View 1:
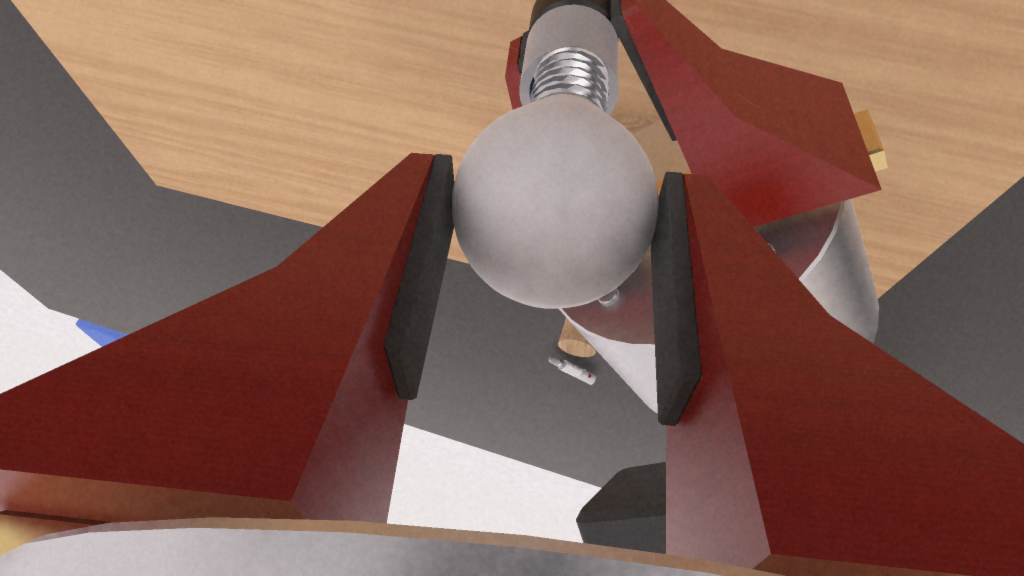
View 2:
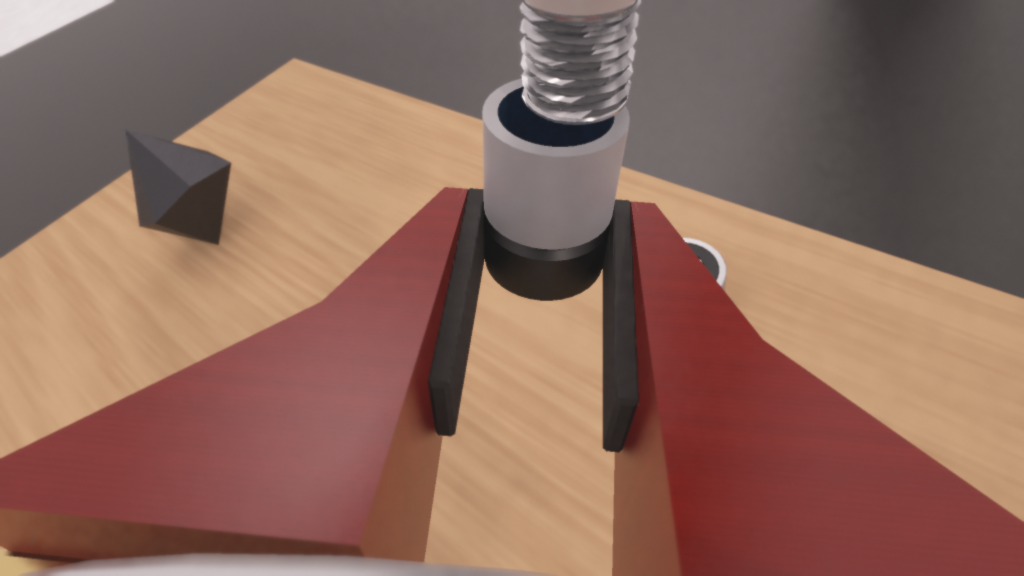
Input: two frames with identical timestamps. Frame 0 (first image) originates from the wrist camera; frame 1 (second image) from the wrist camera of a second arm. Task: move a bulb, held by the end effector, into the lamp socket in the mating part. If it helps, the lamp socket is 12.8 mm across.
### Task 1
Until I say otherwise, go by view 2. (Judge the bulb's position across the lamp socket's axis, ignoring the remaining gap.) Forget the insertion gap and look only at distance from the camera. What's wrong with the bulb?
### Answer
Too far from the camera.
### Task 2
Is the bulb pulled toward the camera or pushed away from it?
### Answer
pushed
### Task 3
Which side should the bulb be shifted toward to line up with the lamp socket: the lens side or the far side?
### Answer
the lens side
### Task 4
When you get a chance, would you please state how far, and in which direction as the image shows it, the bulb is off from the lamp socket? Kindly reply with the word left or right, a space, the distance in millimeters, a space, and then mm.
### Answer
right 2 mm
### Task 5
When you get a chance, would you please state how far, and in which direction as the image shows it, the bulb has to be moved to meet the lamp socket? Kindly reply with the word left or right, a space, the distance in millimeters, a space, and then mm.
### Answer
left 2 mm
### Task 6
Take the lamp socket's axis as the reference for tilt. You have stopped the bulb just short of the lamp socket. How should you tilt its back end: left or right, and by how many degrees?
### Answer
Right, 3°
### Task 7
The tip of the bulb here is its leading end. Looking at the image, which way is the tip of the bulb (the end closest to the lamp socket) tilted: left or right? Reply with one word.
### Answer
right
